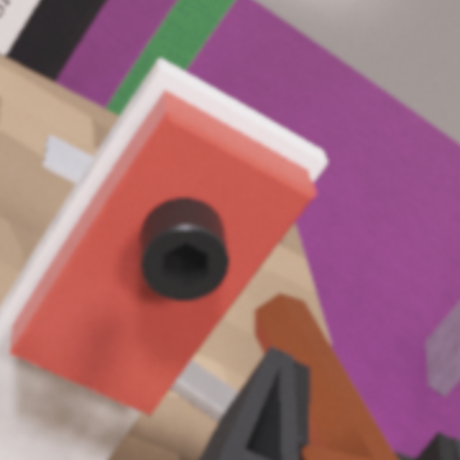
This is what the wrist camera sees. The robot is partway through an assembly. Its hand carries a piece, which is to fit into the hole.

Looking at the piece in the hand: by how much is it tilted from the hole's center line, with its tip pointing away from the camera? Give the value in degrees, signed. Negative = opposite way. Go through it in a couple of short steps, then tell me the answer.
Tip at [278, 315]
20 mm back along its center line: [327, 405]
If it were straight, that would be at [297, 405]
The difference has a component of 7.1 px away from the camera
At about 6.26 px/mm, that's 7.1 / 6.26 = 1.1 mm
Its back end leans asin(1.1 / 20) = 3° that way, so its tip points toward the camera
=> -3
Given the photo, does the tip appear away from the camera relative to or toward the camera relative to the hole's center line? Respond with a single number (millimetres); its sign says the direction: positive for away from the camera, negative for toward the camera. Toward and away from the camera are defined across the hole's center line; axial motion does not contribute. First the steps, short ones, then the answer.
Tip at [278, 315], hole at [185, 265]
Gap along the axis ≈ 44.1 mm
Pushed straight in, it lands at [246, 169]
Its miss has a component of 85.6 px toward the camera
Scale that way ≈ 5.08 px/mm
Offset = 85.6 / 5.08 = 16.9 mm
=> -16.9
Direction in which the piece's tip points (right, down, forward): [-0.39, -0.63, 0.67]
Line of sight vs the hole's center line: 32°
